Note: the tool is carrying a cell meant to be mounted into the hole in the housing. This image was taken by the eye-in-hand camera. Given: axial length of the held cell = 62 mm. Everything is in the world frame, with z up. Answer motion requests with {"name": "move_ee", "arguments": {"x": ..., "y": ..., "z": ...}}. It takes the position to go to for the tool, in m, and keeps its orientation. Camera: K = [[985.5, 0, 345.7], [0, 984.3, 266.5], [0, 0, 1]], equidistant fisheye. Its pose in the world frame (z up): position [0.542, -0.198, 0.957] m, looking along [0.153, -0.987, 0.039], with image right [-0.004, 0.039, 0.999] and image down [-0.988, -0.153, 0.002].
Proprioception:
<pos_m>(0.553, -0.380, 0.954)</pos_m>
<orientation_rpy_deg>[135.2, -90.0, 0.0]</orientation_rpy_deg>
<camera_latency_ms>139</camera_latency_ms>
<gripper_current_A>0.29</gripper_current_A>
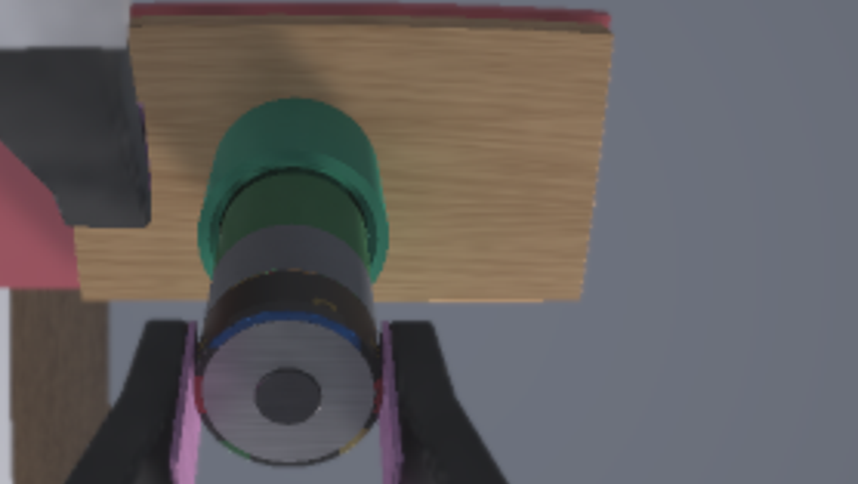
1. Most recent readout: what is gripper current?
0.29 A
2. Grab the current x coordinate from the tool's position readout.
0.553
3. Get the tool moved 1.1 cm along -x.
{"name": "move_ee", "arguments": {"x": 0.542, "y": -0.380, "z": 0.954}}
